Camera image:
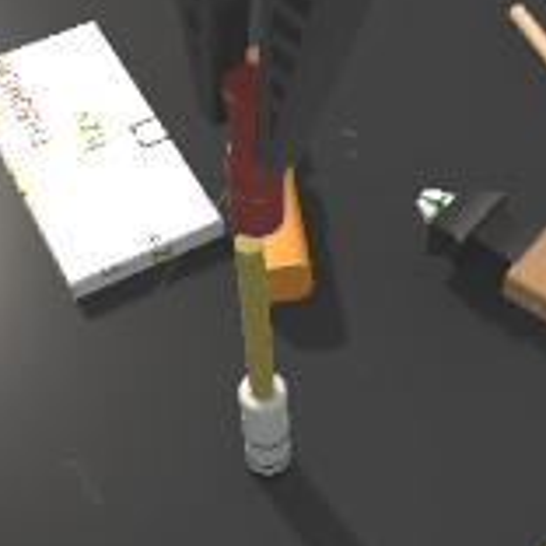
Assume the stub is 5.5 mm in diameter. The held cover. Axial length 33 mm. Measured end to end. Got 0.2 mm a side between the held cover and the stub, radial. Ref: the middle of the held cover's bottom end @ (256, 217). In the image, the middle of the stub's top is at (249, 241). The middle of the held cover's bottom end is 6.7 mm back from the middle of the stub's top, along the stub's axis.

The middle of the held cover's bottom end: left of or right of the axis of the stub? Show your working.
Lower end at (256, 217), stub at (249, 241)
Gap along the axis ≈ 6.7 mm
Pushed straight on, it lands at (258, 240)
Its miss has a component of 9.6 px right
Scale that way ≈ 5.41 px/mm
Offset = 9.6 / 5.41 = 1.8 mm
Answer: right
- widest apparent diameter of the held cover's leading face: 55 px
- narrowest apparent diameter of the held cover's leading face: 41 px
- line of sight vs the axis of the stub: 38°
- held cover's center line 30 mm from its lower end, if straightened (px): (247, 103)
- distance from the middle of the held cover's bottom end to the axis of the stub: 1.8 mm
